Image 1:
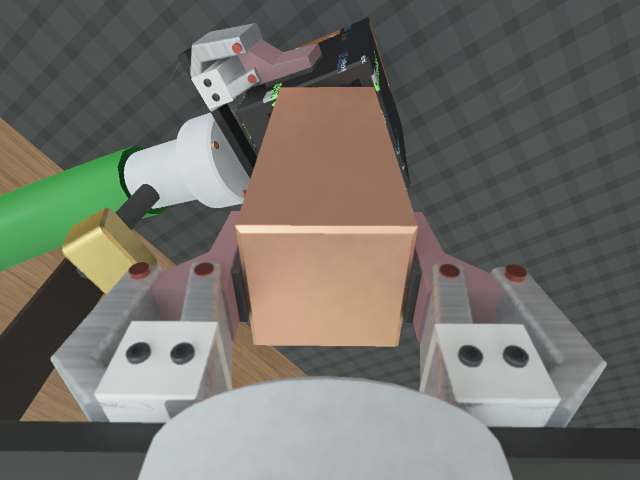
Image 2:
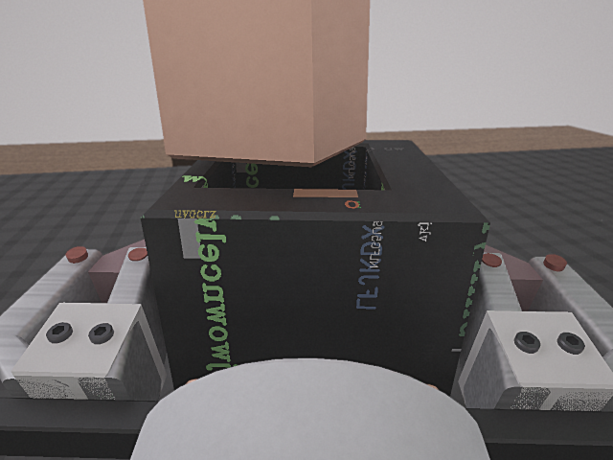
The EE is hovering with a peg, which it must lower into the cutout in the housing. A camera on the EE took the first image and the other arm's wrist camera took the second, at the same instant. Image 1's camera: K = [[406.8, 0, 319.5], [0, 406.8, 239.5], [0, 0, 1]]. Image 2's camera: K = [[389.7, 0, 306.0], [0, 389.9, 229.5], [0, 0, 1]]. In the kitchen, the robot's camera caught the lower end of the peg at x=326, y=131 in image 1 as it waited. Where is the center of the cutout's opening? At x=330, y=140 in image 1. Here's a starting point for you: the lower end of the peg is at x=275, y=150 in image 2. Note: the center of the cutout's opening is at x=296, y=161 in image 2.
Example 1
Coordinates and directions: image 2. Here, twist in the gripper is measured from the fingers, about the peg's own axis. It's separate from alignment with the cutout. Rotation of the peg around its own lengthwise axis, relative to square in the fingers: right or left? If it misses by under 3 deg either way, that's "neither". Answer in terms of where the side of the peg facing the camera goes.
neither

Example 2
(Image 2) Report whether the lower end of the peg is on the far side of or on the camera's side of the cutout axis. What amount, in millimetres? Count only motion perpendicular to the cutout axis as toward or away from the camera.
far side, 1.5 mm

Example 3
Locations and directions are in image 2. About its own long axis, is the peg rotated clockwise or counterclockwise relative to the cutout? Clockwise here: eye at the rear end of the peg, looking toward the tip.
clockwise

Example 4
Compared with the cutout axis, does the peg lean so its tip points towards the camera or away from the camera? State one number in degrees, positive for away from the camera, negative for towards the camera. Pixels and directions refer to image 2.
-6

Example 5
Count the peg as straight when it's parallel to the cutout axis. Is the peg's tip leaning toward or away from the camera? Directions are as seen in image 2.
It's leaning toward the camera.
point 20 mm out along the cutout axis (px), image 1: x=327, y=160
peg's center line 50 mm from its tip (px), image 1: x=326, y=181
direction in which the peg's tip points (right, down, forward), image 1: [0.02, -0.59, 0.81]
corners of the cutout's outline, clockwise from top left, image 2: x=234, y=142, x=365, y=143, x=387, y=188, x=198, y=186
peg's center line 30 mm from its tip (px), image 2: x=268, y=32
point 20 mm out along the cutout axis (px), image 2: x=296, y=86
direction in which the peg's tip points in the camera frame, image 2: [0.02, 0.94, 0.35]
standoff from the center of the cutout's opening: 2.9 mm
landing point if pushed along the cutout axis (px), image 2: x=275, y=160
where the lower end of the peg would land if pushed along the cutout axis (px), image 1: x=327, y=128

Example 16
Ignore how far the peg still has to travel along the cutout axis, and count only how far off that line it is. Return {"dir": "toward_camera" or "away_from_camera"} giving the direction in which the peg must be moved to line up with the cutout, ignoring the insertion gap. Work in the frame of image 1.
{"dir": "away_from_camera"}

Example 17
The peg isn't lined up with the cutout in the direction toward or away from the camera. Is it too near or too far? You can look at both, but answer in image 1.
Too near
